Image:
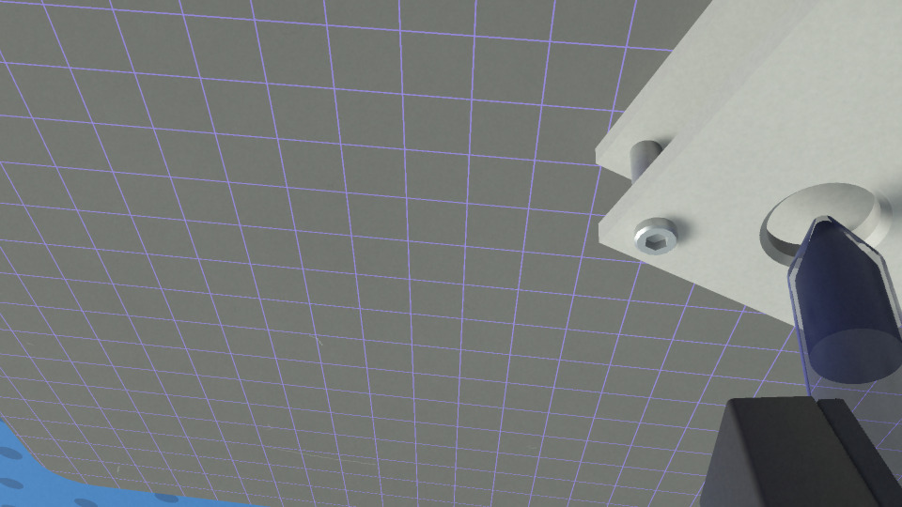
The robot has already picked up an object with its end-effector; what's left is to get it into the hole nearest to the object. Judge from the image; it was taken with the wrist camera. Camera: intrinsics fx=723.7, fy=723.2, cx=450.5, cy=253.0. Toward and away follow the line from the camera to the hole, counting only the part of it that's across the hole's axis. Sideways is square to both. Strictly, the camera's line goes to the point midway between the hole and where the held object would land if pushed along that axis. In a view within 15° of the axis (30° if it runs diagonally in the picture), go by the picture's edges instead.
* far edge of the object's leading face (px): x=825, y=230
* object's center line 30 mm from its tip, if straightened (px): x=895, y=428
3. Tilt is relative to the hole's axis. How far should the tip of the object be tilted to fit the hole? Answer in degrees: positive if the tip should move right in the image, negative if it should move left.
-3°
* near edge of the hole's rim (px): x=811, y=192
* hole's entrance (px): x=824, y=228
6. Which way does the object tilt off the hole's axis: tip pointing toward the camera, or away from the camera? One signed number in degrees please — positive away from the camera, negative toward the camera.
+5
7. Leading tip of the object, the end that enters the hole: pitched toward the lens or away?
Away
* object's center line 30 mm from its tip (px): x=870, y=416
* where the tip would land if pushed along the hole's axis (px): x=820, y=216
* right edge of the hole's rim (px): x=882, y=211
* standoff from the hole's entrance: 1.3 mm
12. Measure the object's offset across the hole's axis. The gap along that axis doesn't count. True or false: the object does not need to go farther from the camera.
False
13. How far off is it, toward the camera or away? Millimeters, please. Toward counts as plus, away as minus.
+2.4 mm
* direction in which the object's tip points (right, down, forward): [0.21, -0.67, 0.71]
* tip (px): x=823, y=223
